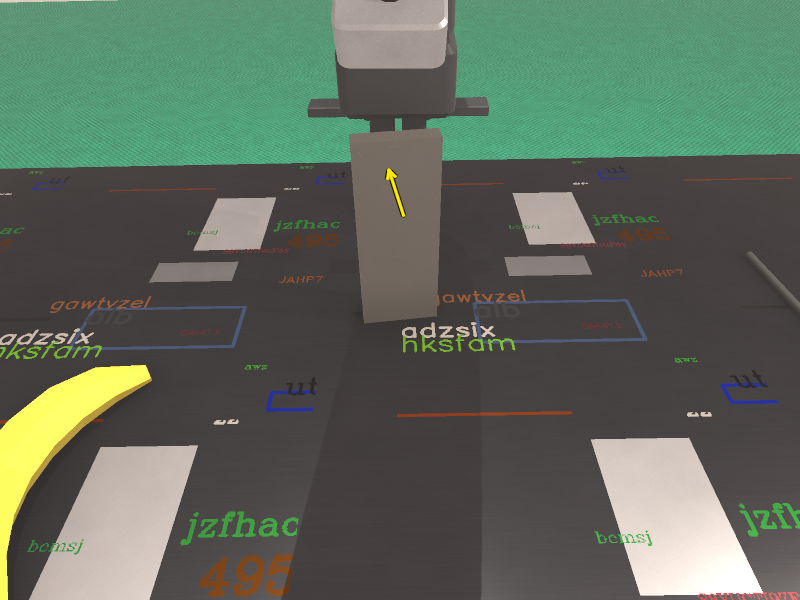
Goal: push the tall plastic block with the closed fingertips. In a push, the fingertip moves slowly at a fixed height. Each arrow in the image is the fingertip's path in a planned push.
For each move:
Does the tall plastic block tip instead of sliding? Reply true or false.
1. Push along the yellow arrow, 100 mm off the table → true
